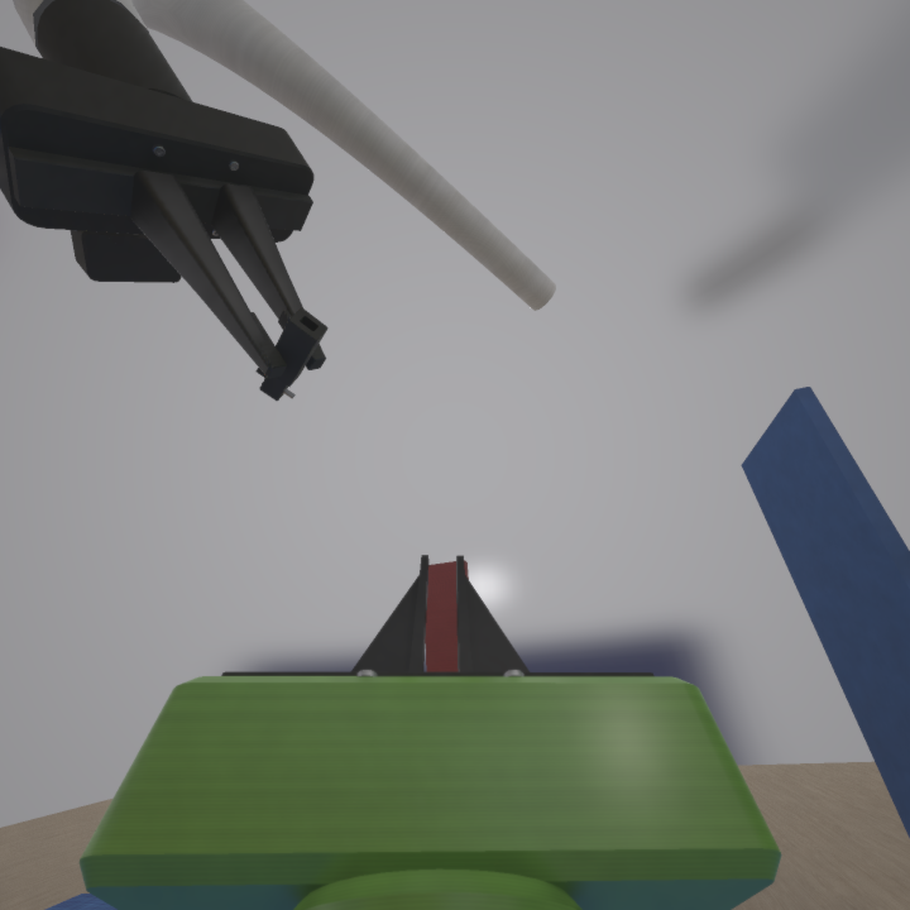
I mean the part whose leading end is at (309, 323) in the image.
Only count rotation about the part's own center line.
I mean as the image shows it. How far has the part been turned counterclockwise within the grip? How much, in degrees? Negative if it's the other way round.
30
